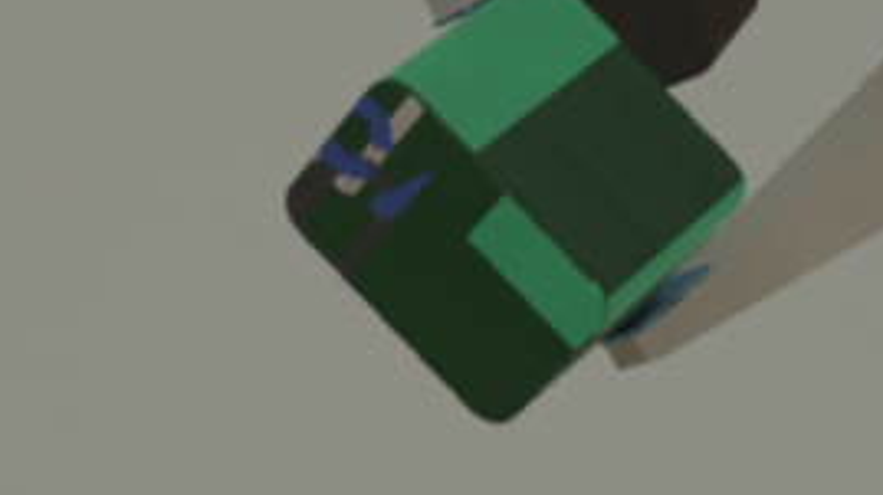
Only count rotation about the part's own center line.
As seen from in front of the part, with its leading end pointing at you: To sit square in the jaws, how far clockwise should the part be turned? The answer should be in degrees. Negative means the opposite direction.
+22
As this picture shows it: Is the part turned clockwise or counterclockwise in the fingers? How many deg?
Counterclockwise, 22 degrees
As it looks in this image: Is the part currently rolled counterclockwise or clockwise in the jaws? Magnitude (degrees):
Counterclockwise, 22 degrees
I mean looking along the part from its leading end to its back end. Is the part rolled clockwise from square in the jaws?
No
